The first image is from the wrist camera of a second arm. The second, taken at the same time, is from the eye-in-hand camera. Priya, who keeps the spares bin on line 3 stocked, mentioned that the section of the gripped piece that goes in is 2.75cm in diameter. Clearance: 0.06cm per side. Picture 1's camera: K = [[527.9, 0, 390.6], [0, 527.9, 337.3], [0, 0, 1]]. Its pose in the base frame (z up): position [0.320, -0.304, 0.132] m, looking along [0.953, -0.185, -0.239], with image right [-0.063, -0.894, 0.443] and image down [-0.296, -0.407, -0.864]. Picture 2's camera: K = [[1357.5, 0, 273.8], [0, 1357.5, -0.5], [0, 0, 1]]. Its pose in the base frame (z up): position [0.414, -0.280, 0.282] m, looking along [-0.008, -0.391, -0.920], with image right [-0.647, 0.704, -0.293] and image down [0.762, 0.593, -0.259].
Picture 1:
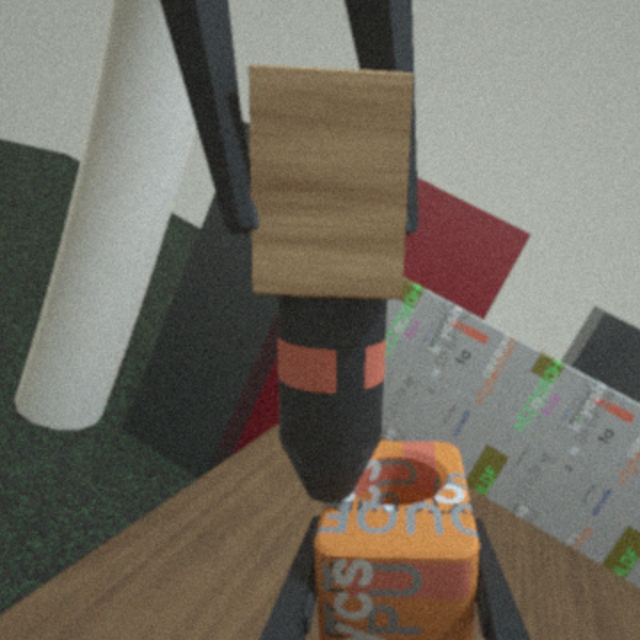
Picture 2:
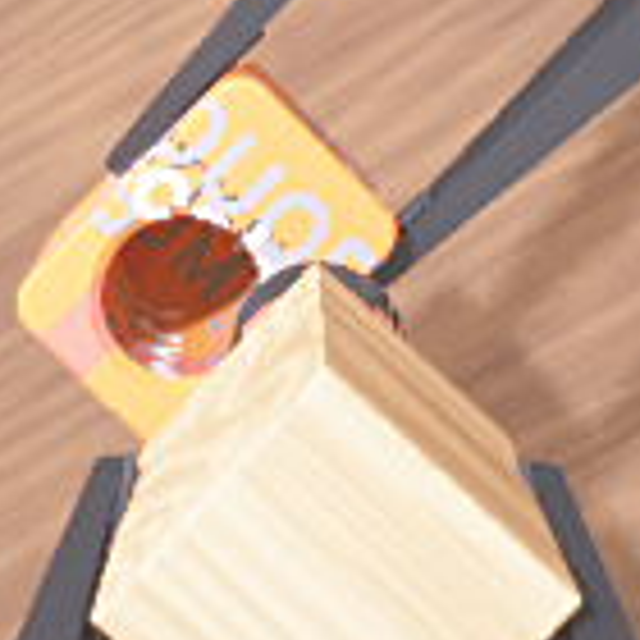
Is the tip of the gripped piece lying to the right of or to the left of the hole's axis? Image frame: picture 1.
left
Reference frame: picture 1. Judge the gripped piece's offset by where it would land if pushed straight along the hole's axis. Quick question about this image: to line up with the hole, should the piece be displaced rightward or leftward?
It should be displaced rightward.
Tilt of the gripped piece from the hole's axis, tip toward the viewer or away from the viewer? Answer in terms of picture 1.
toward
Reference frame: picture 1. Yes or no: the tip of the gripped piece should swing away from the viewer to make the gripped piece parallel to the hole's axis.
yes
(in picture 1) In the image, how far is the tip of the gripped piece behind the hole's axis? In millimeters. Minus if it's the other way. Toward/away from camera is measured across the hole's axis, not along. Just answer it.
-13
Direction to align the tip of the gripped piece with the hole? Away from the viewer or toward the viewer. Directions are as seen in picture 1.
away
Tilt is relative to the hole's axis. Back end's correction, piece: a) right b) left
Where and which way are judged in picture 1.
b
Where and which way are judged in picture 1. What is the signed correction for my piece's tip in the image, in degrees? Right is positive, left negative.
2°
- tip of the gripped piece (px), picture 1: x=329, y=490
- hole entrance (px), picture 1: x=395, y=474
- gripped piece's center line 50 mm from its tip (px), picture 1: x=333, y=314
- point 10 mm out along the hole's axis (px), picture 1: x=395, y=444
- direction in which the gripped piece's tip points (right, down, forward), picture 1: [-0.05, 0.97, 0.25]
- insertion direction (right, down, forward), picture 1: [-0.01, 0.96, 0.29]
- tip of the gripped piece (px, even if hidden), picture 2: x=316, y=319
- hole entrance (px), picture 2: x=183, y=299
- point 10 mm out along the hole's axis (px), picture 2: x=181, y=315
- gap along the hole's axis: 3 mm
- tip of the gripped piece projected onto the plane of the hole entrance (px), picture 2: x=315, y=314
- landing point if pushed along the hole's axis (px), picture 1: x=330, y=500
